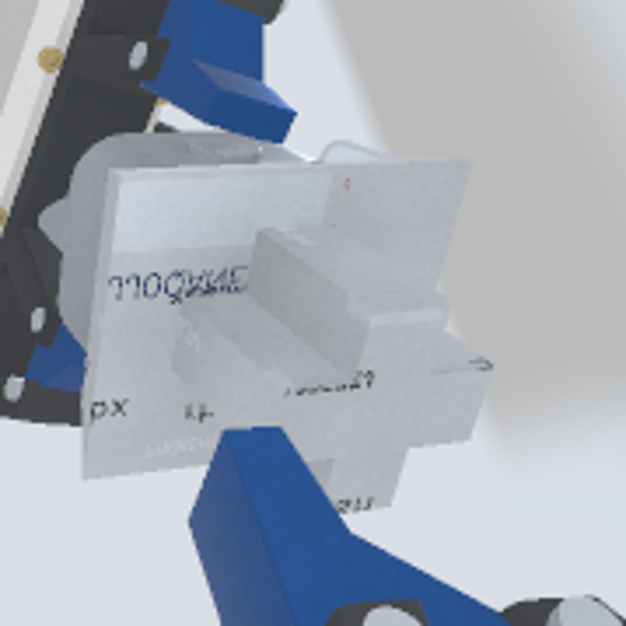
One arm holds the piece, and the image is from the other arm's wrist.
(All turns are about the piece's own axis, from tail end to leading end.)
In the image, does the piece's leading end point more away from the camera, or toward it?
Toward

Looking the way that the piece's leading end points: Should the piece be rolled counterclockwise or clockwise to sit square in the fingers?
Counterclockwise

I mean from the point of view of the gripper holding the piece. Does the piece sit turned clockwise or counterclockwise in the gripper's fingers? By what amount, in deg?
Clockwise, 16°

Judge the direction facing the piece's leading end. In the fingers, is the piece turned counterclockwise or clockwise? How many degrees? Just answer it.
Counterclockwise, 16°

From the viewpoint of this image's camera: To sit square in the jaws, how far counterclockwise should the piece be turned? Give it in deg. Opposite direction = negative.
-16
